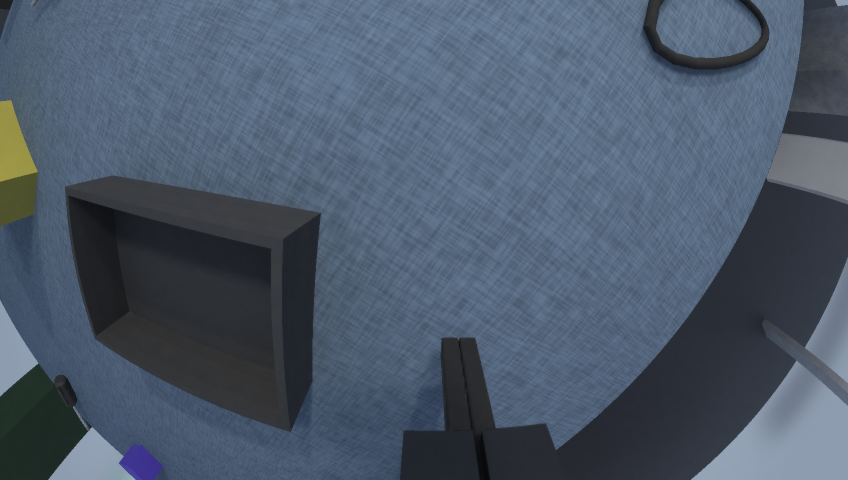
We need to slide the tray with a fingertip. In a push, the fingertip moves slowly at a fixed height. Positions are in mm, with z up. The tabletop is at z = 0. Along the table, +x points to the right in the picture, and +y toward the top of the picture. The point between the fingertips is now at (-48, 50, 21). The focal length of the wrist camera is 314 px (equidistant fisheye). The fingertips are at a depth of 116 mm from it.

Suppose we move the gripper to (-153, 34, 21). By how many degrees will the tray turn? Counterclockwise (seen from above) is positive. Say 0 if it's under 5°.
-15

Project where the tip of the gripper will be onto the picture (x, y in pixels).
(228, 358)
